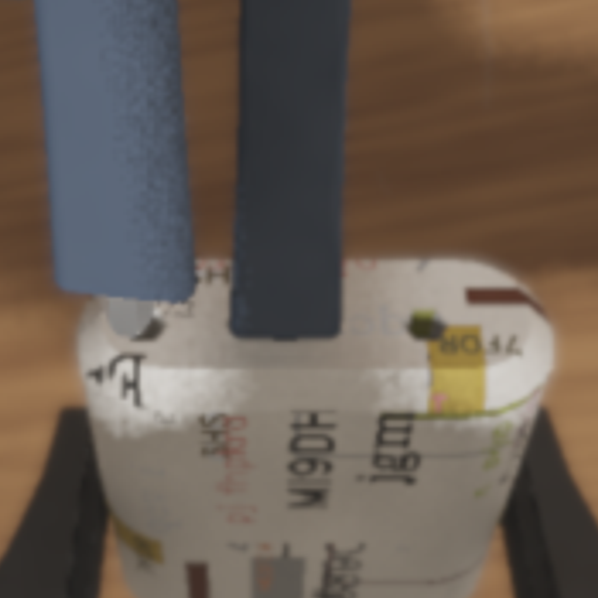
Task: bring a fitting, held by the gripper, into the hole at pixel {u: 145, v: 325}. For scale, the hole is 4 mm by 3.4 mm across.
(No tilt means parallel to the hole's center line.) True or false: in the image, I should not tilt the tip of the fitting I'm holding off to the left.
True

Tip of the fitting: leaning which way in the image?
Left

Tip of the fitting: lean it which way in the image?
Right

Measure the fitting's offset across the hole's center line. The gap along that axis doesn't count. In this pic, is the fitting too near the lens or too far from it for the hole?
Too near

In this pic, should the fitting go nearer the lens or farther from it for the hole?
Farther

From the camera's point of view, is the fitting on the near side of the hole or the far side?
The near side.

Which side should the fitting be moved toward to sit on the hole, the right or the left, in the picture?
right
